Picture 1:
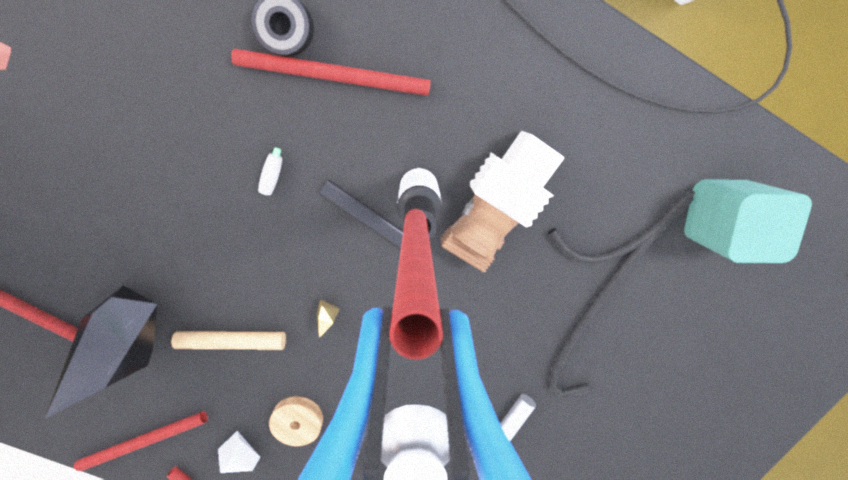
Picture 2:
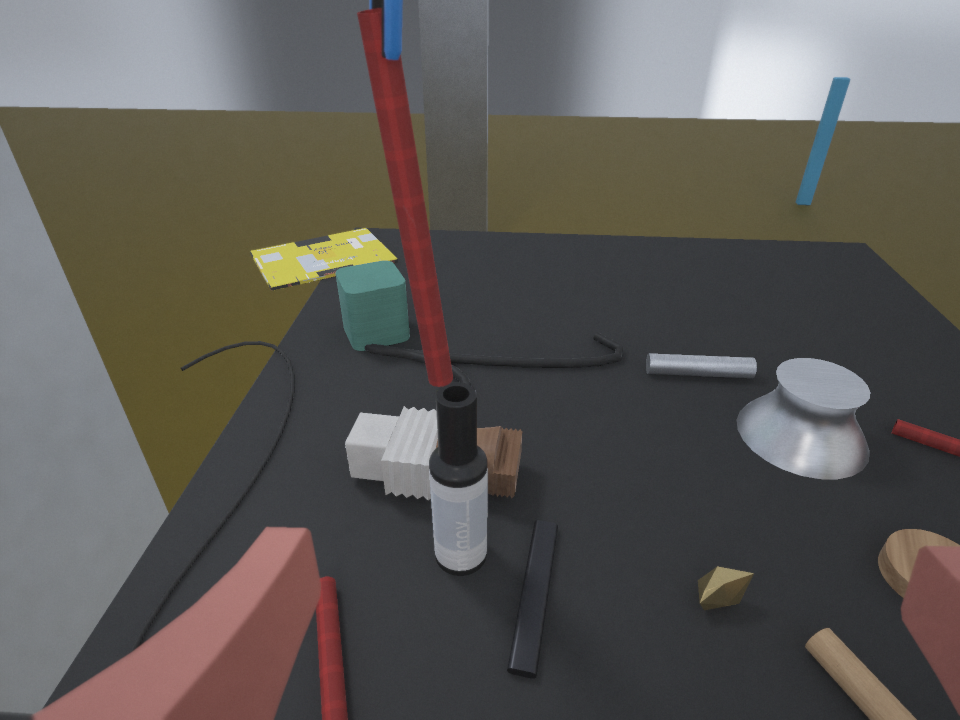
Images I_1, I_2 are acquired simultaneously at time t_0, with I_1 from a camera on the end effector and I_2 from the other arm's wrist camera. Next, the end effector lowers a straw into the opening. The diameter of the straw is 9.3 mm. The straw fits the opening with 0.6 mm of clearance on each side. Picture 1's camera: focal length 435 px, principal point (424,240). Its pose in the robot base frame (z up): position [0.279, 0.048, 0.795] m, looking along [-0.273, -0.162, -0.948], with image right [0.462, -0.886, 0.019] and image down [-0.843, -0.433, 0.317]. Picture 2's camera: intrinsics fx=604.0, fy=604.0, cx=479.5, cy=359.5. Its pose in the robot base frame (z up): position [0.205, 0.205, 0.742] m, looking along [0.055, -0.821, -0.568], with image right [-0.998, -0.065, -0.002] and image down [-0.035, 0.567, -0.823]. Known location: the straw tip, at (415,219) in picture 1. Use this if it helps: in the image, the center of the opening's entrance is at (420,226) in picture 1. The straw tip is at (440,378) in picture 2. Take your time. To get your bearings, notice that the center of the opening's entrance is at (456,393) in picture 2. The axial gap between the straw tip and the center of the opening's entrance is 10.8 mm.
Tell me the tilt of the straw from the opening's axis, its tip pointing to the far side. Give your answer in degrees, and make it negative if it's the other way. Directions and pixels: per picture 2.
+2
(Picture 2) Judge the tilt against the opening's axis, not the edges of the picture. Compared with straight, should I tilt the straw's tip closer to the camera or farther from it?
Closer to the camera.
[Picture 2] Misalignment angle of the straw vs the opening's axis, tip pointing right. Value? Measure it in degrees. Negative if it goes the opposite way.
+6
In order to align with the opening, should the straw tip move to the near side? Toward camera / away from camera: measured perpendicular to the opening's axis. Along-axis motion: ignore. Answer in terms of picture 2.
No
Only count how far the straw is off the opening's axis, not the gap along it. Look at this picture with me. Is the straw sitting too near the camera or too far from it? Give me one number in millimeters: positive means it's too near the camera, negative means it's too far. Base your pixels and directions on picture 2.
+4.3 mm
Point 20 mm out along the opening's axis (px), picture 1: (420,240)
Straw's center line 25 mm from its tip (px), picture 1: (415,230)
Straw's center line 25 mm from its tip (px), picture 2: (431,323)
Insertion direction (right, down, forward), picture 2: [0.00, 0.82, 0.57]
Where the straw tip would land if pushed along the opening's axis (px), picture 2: (442,401)
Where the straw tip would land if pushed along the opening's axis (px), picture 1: (415,213)
